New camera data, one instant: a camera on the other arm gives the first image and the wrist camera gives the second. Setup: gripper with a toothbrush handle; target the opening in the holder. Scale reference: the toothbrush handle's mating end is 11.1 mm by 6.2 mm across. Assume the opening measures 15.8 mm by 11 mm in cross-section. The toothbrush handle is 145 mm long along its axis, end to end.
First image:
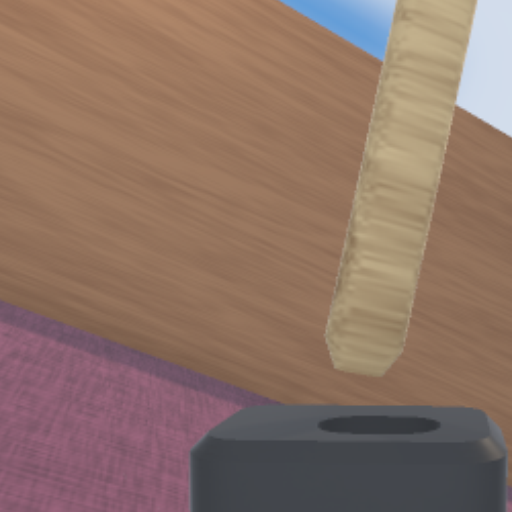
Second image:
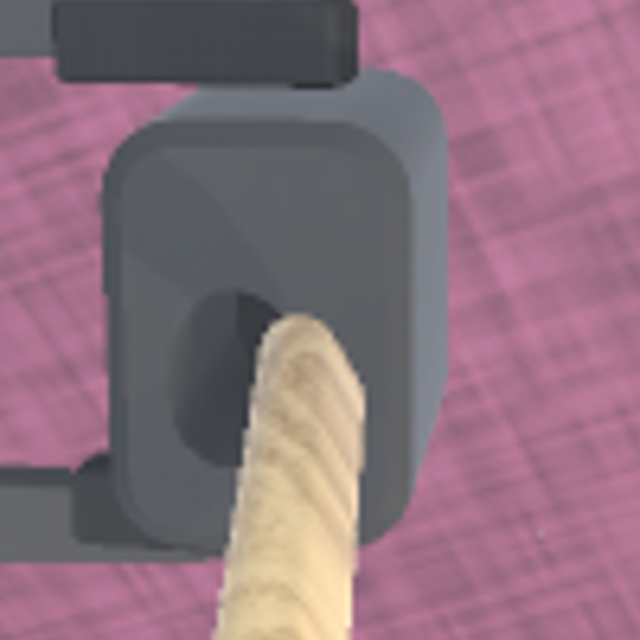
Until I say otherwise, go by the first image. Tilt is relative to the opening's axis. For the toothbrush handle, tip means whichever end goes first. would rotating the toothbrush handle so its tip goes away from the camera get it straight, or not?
yes
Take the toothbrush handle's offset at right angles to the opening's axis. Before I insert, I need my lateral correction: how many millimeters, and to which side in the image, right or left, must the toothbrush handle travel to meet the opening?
2.8 mm, right
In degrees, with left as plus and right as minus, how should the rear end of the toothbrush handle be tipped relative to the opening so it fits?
+12°
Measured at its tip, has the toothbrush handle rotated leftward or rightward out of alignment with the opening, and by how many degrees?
Leftward, 12°
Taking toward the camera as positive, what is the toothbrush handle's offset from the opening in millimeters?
-8.3 mm
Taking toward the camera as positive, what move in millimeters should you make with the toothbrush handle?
8.3 mm
